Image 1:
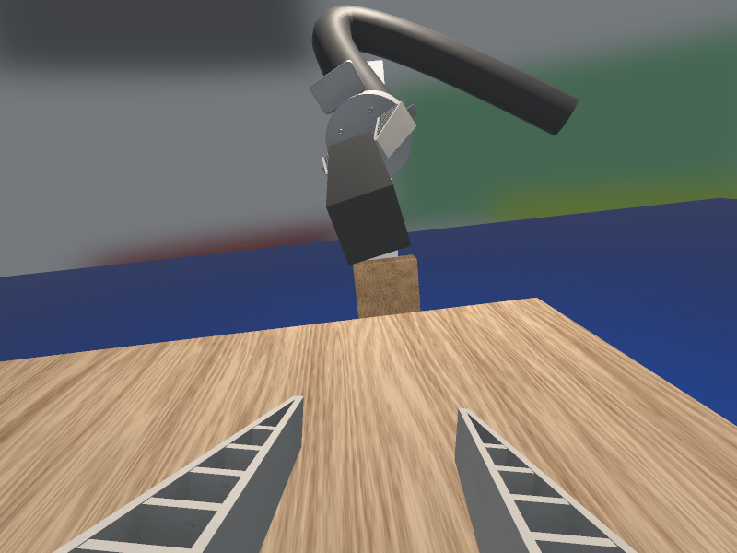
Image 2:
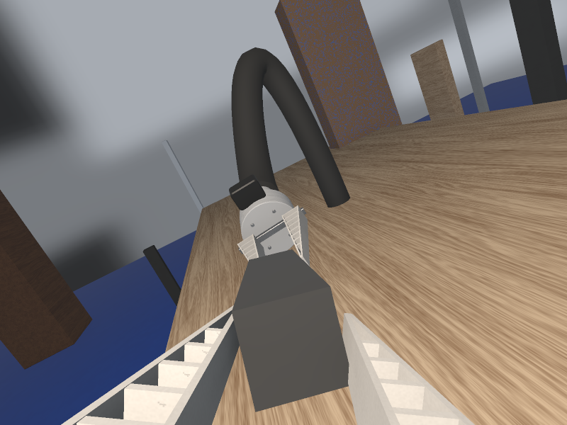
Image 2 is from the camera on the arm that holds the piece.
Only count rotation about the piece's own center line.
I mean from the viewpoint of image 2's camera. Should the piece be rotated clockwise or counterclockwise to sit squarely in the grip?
Clockwise
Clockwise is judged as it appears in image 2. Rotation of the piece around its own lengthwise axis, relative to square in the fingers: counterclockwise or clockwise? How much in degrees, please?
17° counterclockwise
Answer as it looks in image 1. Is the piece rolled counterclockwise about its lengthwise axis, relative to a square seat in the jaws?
No
